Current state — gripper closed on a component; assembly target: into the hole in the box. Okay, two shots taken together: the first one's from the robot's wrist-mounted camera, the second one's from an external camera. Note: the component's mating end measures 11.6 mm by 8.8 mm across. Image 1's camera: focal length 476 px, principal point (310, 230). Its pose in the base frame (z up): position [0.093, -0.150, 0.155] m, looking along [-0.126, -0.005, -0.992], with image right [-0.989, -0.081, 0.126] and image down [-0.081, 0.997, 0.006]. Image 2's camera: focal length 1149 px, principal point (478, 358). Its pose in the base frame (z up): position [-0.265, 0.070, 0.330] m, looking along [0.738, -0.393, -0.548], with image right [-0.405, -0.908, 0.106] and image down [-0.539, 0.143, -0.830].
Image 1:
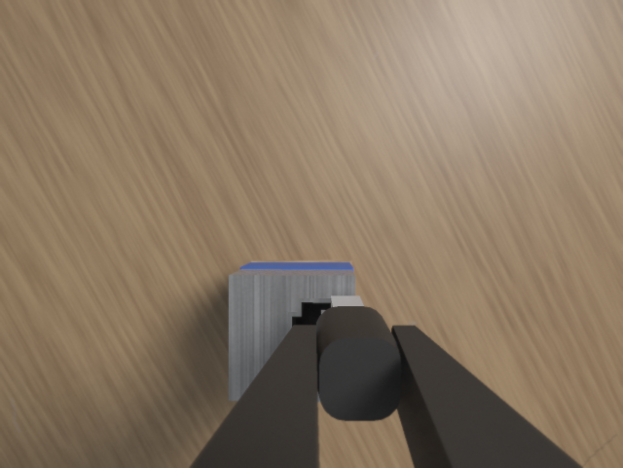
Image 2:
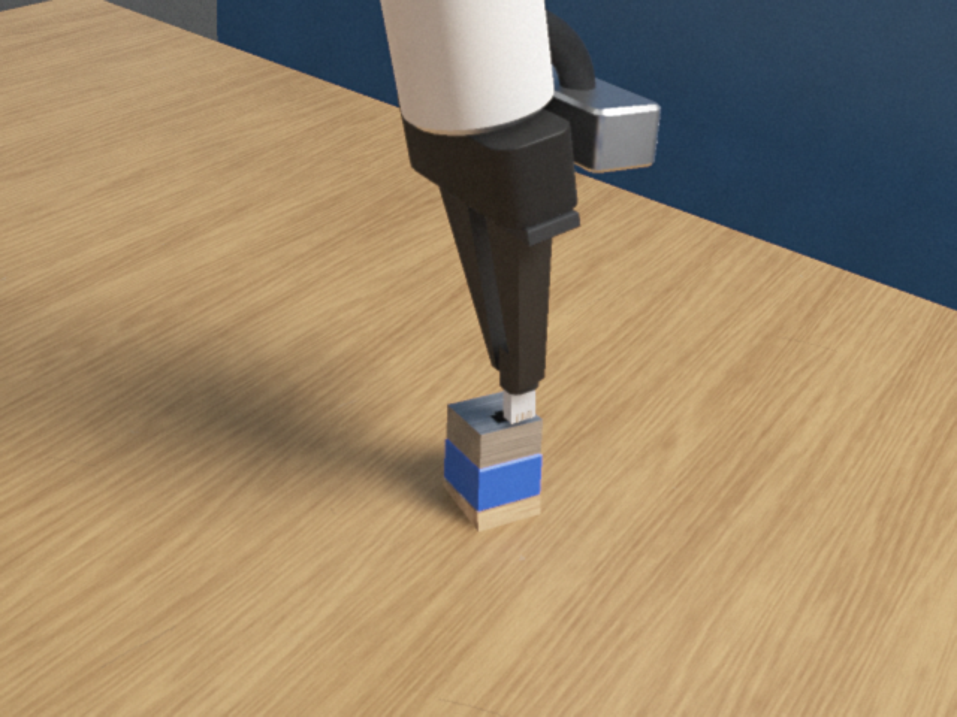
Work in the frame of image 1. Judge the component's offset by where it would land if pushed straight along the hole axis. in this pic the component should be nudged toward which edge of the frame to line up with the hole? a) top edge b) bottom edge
b

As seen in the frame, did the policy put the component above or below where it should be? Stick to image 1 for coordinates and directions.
Above

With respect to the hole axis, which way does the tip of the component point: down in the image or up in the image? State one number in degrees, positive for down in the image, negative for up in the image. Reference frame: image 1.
-5

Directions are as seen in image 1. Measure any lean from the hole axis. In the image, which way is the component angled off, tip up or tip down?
Tip up

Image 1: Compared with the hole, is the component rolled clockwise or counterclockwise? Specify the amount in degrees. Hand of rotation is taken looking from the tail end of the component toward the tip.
0 deg

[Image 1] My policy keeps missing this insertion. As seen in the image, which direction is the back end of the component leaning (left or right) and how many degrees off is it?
Right, 2 degrees

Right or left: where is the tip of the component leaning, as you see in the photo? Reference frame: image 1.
left
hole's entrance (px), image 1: (316, 328)
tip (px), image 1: (345, 320)
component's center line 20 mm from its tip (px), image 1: (352, 350)
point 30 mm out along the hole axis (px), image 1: (313, 365)
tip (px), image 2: (519, 416)
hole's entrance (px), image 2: (506, 416)
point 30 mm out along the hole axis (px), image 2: (509, 352)
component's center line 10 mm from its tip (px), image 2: (519, 396)
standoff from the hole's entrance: 2.6 mm
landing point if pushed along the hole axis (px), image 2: (519, 422)
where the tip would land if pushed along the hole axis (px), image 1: (344, 318)

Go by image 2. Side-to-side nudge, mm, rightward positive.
-5.5 mm

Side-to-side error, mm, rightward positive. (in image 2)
5.5 mm
